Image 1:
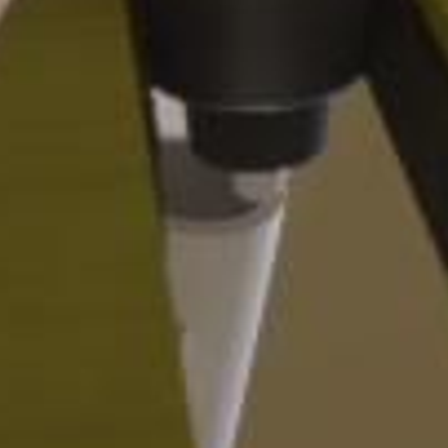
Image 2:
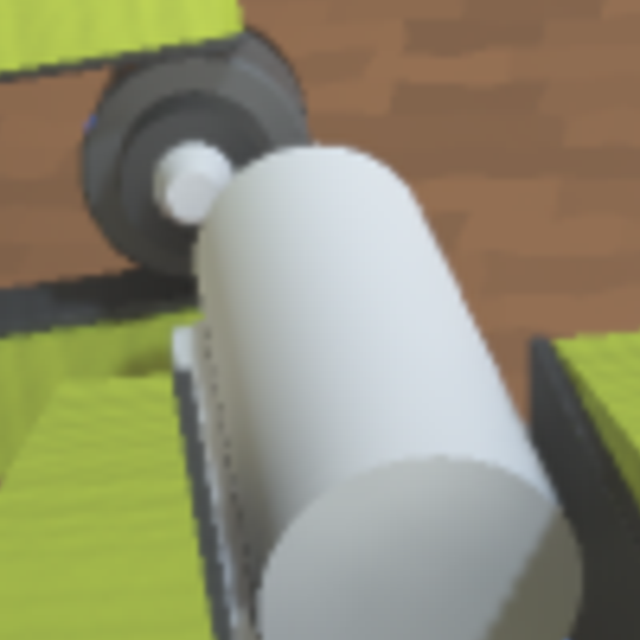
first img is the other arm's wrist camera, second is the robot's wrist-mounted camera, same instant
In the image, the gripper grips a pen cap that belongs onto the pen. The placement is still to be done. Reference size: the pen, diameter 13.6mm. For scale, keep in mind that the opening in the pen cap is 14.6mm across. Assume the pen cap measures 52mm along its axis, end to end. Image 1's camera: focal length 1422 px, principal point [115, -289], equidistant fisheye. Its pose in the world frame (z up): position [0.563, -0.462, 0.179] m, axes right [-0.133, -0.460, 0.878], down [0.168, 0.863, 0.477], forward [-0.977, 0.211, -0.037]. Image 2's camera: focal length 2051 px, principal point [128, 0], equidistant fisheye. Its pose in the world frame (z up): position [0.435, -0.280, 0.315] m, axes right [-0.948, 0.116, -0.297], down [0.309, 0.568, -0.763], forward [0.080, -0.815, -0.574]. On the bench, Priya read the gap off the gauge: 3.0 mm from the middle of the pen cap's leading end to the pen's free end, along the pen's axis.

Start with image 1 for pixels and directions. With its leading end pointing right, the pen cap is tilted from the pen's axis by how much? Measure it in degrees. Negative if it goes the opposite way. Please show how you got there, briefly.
Leading end at [192, 179]
10 mm back along its center line: [178, 262]
If it were straight, that would be at [196, 266]
The difference has a component of 18.7 px left
At about 10.04 px/mm, that's 18.7 / 10.04 = 1.9 mm
Its back end leans asin(1.9 / 10) = 11° that way, so its leading end points right
Answer: 11
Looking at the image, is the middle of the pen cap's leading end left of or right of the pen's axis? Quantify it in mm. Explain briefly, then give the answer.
Leading end at [192, 179], pen at [259, 190]
Gap along the axis ≈ 3.0 mm
Pushed straight on, it lands at [191, 152]
Its miss has a component of 66.6 px left
Scale that way ≈ 10.72 px/mm
Offset = 66.6 / 10.72 = 6.2 mm
Answer: left, 6.2 mm
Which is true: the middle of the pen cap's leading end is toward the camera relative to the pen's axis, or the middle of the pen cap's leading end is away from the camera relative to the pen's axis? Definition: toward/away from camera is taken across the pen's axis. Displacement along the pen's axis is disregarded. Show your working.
Leading end at [192, 179], pen at [259, 190]
Gap along the axis ≈ 3.0 mm
Pushed straight on, it lands at [191, 152]
Its miss has a component of 40.7 px away from the camera
Scale that way ≈ 4.94 px/mm
Offset = 40.7 / 4.94 = 8.2 mm
Answer: away
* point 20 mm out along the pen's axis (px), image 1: [263, 366]
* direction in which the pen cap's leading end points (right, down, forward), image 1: [0.12, -0.97, -0.22]
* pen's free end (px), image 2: [192, 196]
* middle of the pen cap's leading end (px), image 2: [311, 254]
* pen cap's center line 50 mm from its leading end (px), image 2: [415, 580]
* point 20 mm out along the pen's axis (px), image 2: [185, 247]
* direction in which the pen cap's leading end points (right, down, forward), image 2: [-0.04, -0.26, 0.97]
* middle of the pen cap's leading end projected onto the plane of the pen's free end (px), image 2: [310, 246]
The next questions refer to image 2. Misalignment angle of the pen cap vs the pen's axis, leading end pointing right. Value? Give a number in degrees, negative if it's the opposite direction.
-5
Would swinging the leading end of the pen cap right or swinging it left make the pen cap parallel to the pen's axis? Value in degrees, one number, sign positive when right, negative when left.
5
